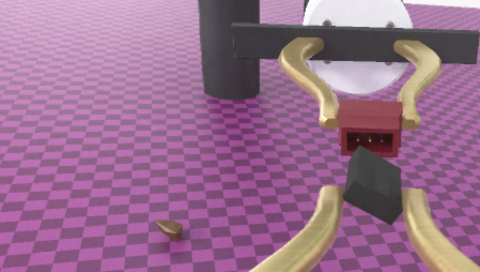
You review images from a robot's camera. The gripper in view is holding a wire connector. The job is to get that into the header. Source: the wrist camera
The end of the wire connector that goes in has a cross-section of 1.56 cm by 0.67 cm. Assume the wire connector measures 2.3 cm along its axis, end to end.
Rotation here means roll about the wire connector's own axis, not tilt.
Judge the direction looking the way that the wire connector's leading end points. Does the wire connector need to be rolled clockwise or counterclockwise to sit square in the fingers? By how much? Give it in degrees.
Counterclockwise, 30.5°
